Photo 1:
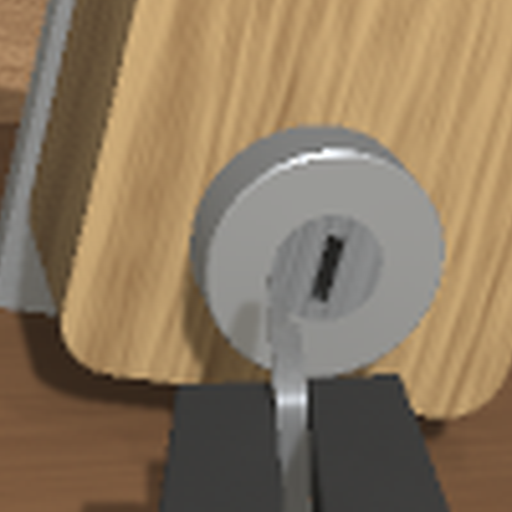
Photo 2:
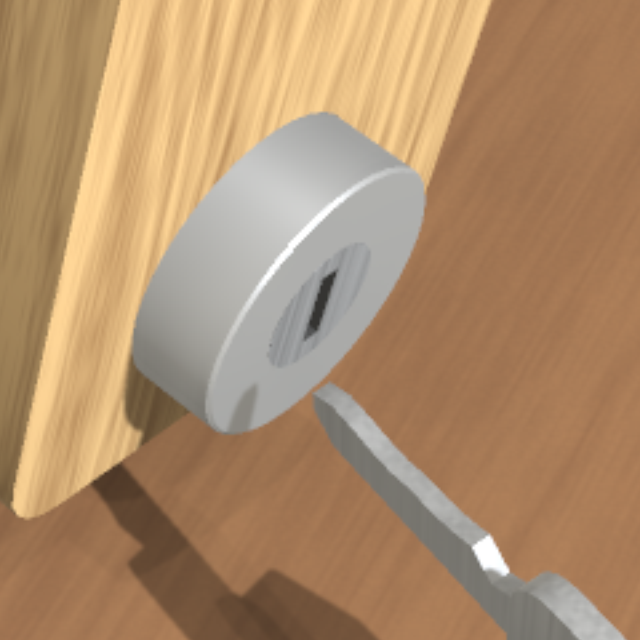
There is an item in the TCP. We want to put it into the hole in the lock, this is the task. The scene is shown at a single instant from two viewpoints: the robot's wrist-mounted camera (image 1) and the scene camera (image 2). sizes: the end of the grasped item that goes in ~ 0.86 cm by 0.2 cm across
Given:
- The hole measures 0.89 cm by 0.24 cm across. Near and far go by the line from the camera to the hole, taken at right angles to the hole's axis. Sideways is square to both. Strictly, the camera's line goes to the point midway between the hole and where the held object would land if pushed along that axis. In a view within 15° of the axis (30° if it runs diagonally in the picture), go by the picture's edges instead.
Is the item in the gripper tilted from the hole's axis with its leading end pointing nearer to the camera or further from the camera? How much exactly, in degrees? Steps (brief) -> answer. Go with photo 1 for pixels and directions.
Leading end at [275, 284]
30 mm back along its center line: [286, 391]
If it were straight, that would be at [341, 400]
The difference has a component of 32.9 px nearer to the camera
At about 7.99 px/mm, that's 32.9 / 7.99 = 4.1 mm
Its tail end leans asin(4.1 / 30) = 8° that way, so its leading end points further from the camera
=> Further, 8°

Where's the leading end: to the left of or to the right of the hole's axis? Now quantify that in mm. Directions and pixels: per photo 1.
Left, 6.5 mm

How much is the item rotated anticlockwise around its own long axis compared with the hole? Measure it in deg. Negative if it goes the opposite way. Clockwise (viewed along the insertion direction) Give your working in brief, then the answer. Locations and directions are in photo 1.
Across its leading end, its midline runs from [267, 285] to [284, 284]
Matched to the hole, that would run from [267, 282] to [283, 286]
So it's rolled about 17° anticlockwise
=> 17

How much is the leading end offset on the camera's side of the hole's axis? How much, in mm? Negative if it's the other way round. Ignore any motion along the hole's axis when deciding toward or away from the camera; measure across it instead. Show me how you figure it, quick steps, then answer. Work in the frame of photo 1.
Photo 1: leading end at [275, 284], hole at [327, 268]
Photo 2: leading end at [321, 394], hole at [319, 305]
Let g be the gap along the axis, d the offset away from photo 1's camera, and s the offset to the right in photo 1
s ≈ -6.5 mm
In photo 1 it looks -1.8 mm out along the axis: 0.48 g + 0.88 d + 0.03 s = -1.8
In photo 2 it looks 5.2 mm out along the axis: 0.94 g + 0.33 d = 5.2
Solving: g = 7.6 mm, d = -6.0 mm
=> 6.0
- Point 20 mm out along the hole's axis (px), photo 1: [371, 338]
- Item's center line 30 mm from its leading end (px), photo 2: [533, 622]
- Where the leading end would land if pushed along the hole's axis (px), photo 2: [260, 348]
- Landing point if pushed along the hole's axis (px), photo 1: [261, 259]

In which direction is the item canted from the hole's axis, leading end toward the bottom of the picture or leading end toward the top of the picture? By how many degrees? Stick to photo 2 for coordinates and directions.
Up, 9°
